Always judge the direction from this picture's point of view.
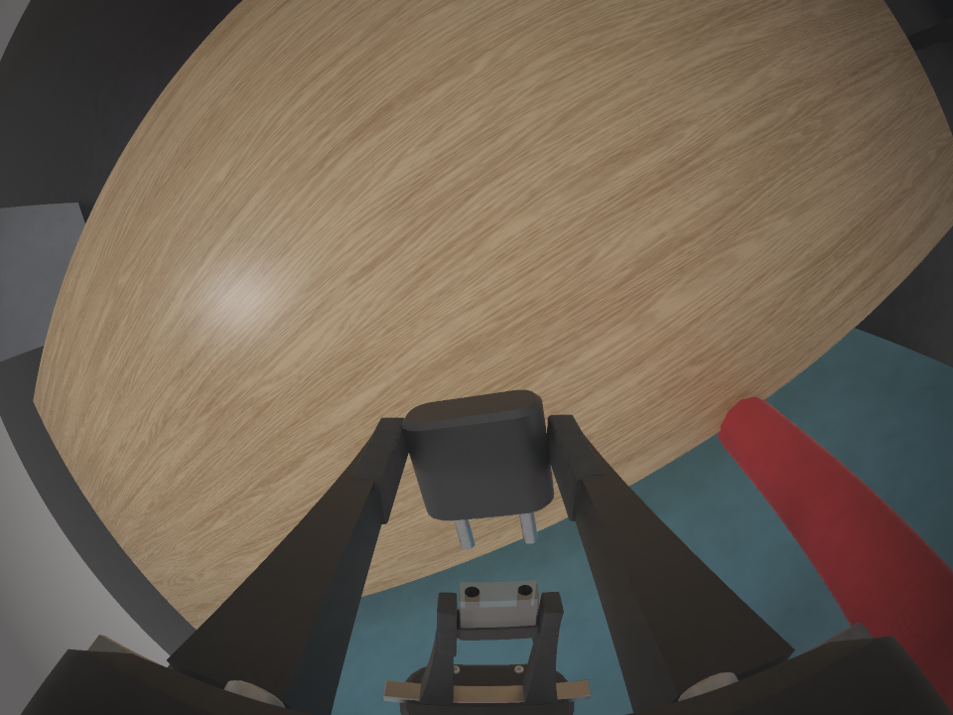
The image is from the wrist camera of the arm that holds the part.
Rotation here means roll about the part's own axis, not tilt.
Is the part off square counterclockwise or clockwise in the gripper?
Clockwise

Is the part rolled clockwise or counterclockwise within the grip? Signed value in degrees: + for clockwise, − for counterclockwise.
6
